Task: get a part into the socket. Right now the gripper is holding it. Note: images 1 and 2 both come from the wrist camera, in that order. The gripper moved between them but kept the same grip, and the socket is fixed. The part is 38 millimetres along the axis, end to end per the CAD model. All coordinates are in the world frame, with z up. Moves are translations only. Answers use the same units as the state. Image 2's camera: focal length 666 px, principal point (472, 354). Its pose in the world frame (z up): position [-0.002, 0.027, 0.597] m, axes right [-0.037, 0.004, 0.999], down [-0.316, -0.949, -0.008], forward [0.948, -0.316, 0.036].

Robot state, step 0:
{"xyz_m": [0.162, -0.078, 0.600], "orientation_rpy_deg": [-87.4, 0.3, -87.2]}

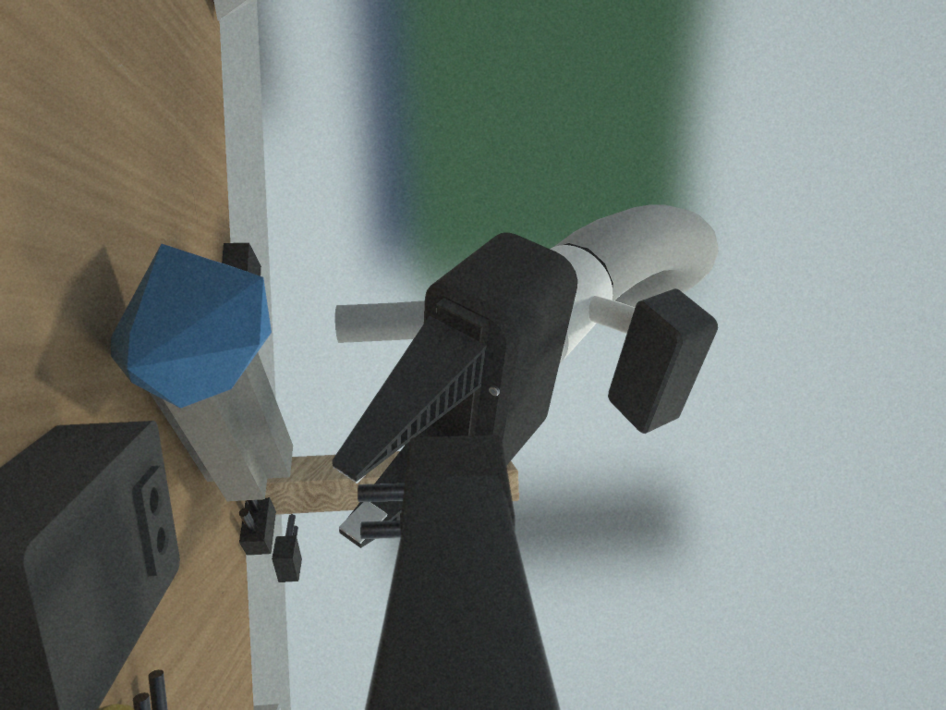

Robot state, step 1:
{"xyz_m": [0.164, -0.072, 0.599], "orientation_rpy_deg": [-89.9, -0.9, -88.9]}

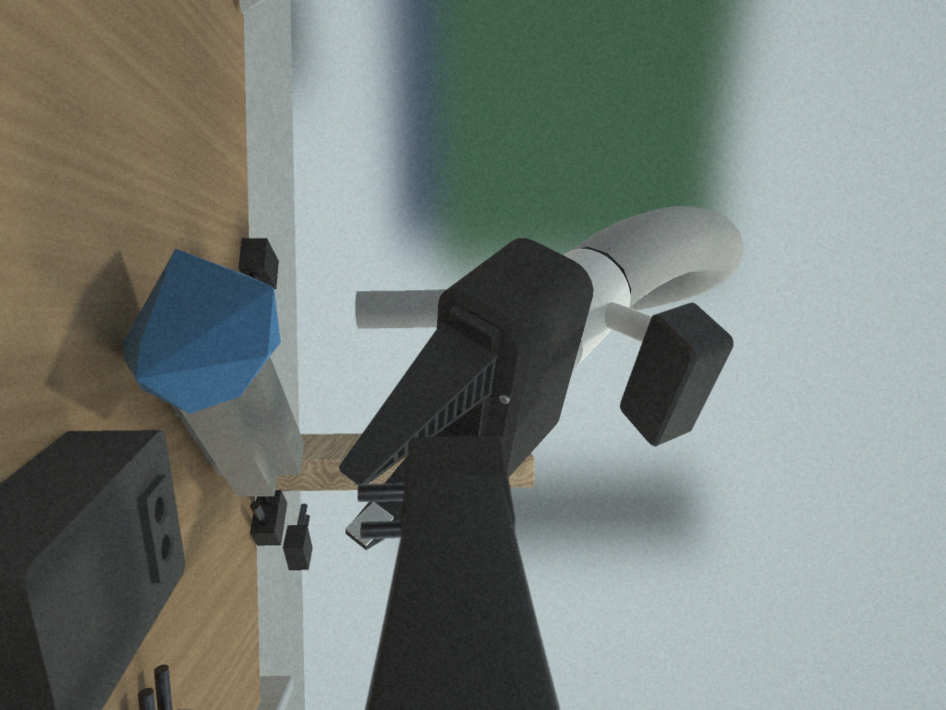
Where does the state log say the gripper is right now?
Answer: [0.164, -0.072, 0.599]
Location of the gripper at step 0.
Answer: [0.162, -0.078, 0.600]
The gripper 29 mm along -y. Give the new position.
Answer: [0.164, -0.101, 0.599]
